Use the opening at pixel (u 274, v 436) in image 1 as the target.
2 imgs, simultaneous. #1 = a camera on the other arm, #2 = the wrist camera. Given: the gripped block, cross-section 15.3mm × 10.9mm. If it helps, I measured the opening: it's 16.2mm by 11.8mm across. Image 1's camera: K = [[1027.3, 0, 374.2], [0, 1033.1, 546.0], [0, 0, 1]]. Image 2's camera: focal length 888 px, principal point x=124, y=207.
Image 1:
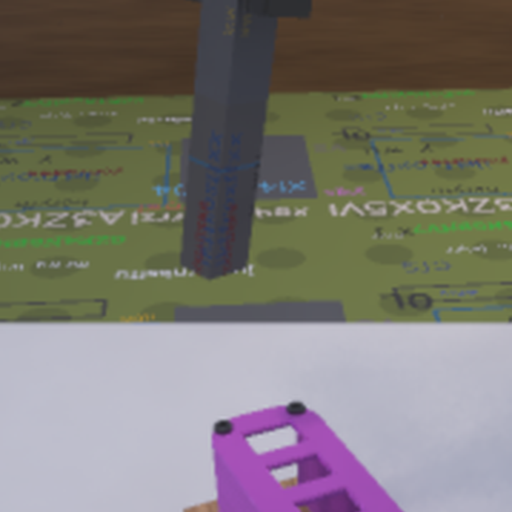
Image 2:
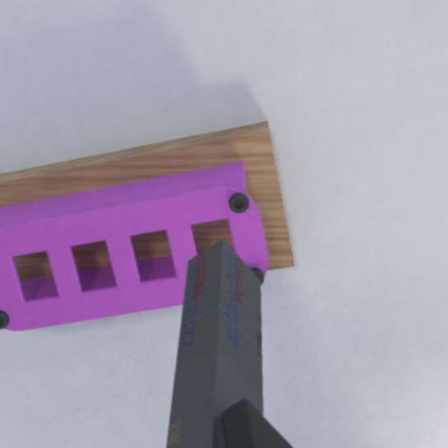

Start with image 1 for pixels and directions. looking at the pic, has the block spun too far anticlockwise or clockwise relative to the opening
anticlockwise
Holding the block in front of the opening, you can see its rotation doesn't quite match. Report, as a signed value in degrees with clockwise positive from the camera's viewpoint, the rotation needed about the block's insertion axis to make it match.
+26.2 degrees
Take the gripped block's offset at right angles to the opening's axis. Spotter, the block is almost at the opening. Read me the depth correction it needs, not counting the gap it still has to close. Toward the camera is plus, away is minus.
+2 mm
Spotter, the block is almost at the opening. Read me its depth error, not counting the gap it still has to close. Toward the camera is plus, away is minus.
-2 mm
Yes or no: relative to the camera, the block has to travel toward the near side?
Yes
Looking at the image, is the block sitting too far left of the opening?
Yes
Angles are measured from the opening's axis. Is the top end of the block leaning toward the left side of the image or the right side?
Right side
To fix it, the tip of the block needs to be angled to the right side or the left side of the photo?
It needs to be angled to the right side.
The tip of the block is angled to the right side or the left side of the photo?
It is angled to the left side.
